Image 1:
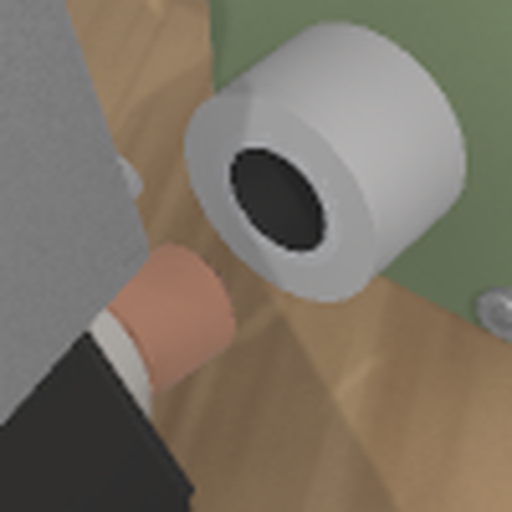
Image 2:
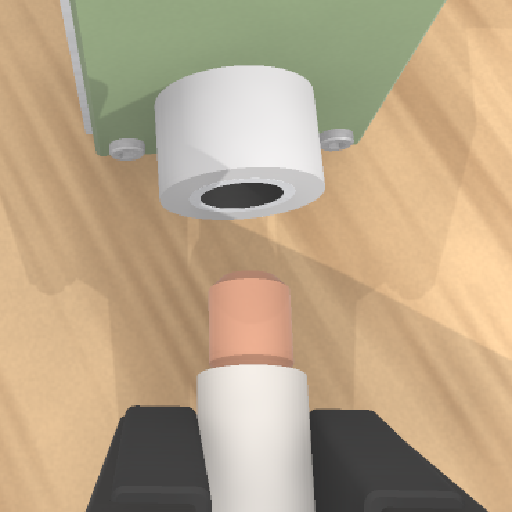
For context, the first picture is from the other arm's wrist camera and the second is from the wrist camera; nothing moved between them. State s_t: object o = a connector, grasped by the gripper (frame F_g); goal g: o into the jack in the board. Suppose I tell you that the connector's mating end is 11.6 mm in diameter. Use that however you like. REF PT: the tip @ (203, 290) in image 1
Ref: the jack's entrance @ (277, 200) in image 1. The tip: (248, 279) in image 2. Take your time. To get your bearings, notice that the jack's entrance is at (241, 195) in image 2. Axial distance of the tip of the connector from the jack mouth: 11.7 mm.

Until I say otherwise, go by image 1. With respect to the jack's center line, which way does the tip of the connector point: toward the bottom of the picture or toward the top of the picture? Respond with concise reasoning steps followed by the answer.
Tip at (203, 290)
10 mm back along its center line: (126, 340)
If it were straight, that would be at (132, 351)
The difference has a component of 12.7 px toward the top of the picture
At about 10.87 px/mm, that's 12.7 / 10.87 = 1.2 mm
Its rear end leans asin(1.2 / 10) = 7° that way, so its tip points toward the bottom of the picture
Final answer: Down
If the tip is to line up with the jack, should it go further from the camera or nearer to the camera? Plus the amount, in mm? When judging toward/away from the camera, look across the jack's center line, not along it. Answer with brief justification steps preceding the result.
Image 1: tip at (203, 290), jack at (277, 200)
Image 2: tip at (248, 279), jack at (241, 195)
Let g be the gap along the axis, d the offset away from image 1's camera, and s the offset downward in image 1
s ≈ 2.1 mm
In image 1 it looks 10.9 mm out along the axis: 0.81 g + 0.58 d = 10.9
In image 2 it looks -0.1 mm across the axis (right is positive): -0.69 d + 0.73 s = -0.1
Solving: g = 11.8 mm, d = 2.4 mm
Final answer: 2.4 mm nearer
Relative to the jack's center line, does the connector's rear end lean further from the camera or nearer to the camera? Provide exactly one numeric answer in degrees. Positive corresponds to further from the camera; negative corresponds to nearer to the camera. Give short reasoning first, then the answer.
If it were straight, the connector would be seen about 59° from end-on
It's seen about 56° from end-on
Its rear end leans 59 - 56 = 3° nearer to the camera, so its tip points further from the camera
Final answer: -3
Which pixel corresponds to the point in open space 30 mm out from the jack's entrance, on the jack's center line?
(64, 381)
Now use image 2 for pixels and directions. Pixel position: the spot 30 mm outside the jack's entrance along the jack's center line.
(260, 408)
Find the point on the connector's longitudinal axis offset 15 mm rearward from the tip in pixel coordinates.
(251, 384)
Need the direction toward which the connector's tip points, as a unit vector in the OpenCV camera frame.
[0.02, -0.90, 0.43]
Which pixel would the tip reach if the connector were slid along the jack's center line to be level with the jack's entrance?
(241, 202)
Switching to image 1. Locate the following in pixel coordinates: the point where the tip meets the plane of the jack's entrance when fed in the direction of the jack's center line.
(280, 225)
